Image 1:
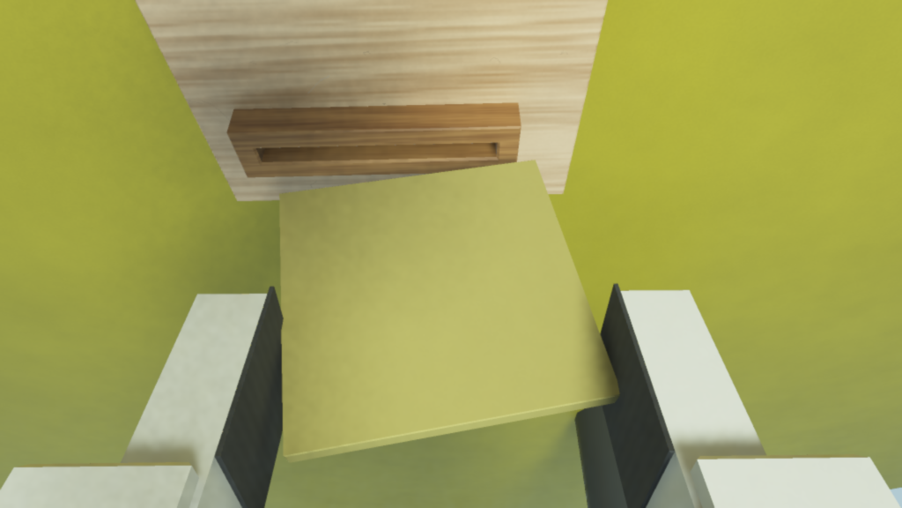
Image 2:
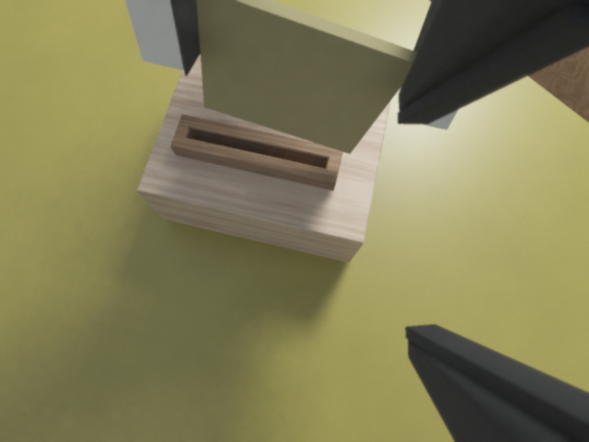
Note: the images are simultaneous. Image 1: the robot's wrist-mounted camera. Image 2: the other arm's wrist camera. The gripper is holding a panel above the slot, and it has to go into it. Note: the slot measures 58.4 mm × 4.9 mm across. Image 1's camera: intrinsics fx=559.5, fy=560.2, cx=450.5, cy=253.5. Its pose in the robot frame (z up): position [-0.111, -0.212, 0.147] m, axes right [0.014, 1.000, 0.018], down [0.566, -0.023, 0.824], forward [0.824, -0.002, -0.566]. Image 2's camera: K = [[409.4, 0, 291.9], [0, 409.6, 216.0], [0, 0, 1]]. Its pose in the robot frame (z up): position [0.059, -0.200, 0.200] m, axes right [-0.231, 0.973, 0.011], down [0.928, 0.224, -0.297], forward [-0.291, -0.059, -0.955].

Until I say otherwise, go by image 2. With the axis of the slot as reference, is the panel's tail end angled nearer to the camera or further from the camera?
Nearer
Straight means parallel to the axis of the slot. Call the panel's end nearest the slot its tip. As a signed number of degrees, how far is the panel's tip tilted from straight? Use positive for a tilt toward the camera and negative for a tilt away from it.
-3.3°
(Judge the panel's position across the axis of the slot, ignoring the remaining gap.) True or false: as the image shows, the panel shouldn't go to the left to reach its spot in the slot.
False
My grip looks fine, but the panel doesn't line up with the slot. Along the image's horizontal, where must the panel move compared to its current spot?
To the left of it.
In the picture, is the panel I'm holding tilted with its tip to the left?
Yes
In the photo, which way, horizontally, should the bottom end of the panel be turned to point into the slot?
Right
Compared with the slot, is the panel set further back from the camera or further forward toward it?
Further back
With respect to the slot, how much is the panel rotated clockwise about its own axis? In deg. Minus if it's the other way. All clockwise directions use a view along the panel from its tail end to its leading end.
1.2
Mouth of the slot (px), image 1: [377, 154]
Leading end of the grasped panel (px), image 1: [410, 181]
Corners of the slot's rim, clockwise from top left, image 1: [255, 149], [497, 144], [496, 158], [261, 163]
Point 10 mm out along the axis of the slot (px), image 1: [375, 185]
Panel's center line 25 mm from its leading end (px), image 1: [428, 273]
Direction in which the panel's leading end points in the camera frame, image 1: [-0.18, -0.81, 0.56]
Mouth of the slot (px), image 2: [256, 147]
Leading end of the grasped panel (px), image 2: [279, 126]
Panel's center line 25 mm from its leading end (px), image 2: [290, 90]
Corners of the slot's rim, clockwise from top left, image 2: [189, 126], [328, 157], [325, 168], [186, 137]
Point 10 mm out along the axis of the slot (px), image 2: [255, 135]
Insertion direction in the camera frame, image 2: [-0.01, 0.30, 0.95]
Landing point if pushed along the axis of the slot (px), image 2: [280, 142]
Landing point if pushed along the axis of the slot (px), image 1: [412, 140]
